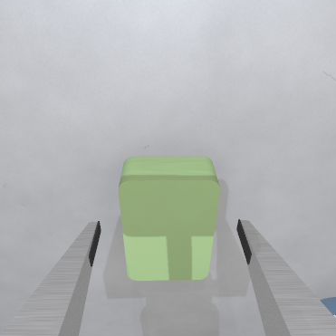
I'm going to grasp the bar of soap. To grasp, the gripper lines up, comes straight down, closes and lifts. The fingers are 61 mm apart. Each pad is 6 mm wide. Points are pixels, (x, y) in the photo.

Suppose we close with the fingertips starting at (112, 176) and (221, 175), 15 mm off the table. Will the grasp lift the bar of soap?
Yes.
